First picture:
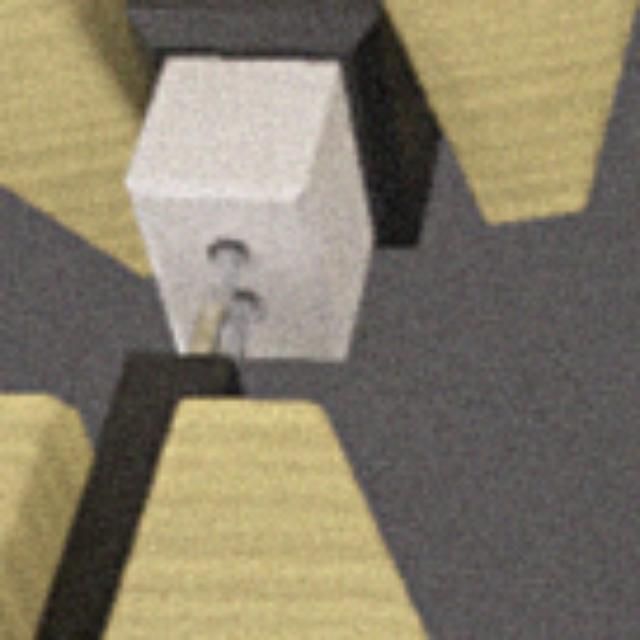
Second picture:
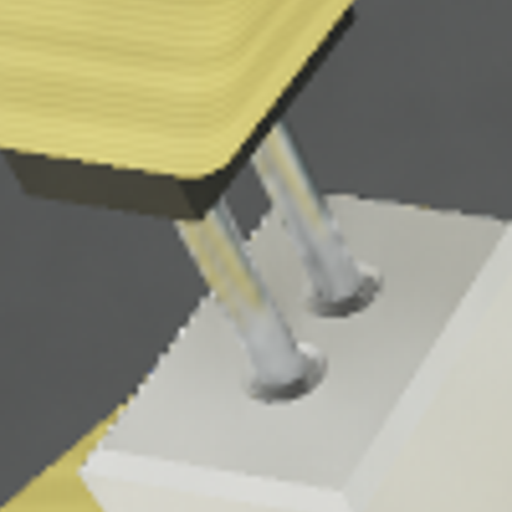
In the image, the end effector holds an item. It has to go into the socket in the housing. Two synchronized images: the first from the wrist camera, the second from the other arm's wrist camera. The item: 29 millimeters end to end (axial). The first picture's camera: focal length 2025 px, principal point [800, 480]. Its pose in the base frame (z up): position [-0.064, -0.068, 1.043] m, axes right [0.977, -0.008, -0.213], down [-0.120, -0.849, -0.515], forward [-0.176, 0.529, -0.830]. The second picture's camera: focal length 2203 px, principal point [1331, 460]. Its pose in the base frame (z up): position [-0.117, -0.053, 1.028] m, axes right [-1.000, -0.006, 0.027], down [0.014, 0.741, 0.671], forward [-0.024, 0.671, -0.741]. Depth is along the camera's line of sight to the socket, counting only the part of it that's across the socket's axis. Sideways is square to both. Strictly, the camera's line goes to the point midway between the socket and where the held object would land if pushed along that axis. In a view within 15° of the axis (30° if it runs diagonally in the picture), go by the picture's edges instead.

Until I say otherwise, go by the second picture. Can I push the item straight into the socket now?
Yes. It's lined up and straight, so slide it straight in.

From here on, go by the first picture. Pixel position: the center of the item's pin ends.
[237, 283]

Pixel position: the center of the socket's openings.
[238, 281]

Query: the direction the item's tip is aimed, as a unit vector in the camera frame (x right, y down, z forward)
[0.02, -0.76, 0.64]

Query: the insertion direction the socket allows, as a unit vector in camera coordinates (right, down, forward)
[0.02, -0.76, 0.64]

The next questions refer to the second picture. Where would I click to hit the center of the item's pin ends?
[311, 325]

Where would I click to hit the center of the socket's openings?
[313, 330]

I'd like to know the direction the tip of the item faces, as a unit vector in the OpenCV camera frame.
[-0.01, 0.64, 0.77]

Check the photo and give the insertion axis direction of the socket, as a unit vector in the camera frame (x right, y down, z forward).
[-0.01, 0.64, 0.77]

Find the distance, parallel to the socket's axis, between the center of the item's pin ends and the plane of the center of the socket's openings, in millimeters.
0.2 mm

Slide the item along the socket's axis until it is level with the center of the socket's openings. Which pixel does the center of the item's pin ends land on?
[313, 330]

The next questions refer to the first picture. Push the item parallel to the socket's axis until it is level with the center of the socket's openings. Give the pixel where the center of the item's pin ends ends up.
[238, 281]

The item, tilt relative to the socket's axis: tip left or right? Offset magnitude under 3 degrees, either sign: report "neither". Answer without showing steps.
neither
